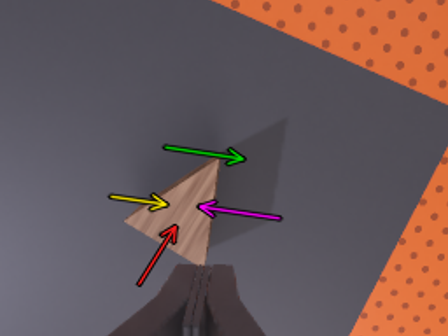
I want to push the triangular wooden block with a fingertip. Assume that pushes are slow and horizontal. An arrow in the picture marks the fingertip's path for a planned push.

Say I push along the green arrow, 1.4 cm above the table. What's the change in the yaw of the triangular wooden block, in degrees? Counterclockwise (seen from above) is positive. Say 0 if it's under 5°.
-17
